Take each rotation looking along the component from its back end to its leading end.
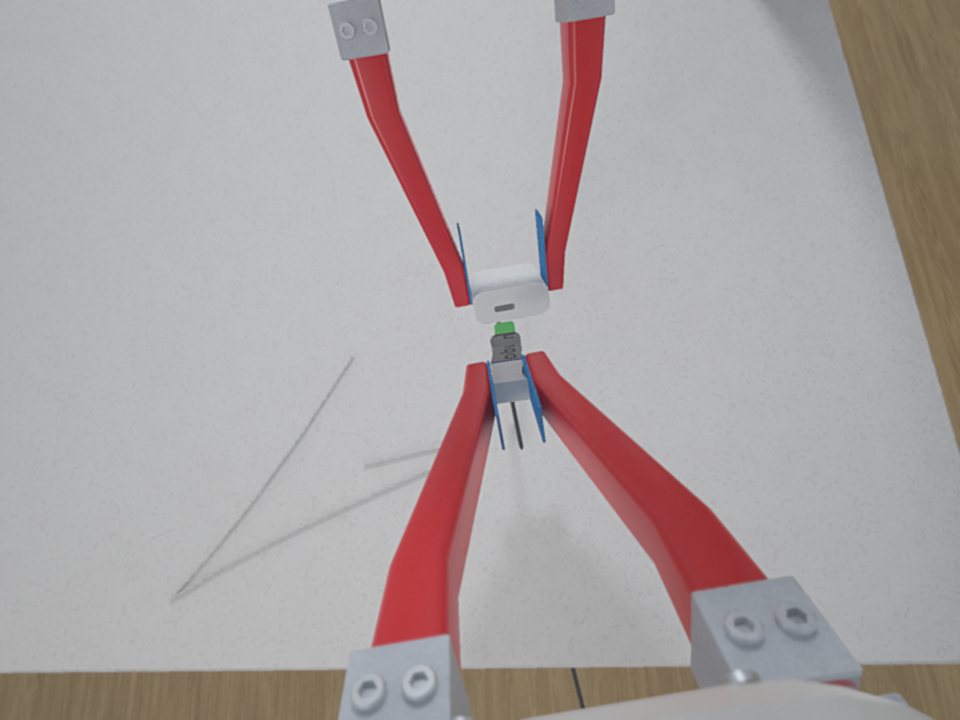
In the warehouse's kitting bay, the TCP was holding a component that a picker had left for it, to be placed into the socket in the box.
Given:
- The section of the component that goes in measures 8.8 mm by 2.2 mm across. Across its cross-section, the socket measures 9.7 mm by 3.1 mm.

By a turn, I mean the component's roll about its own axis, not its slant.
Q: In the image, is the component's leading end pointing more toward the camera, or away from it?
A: away
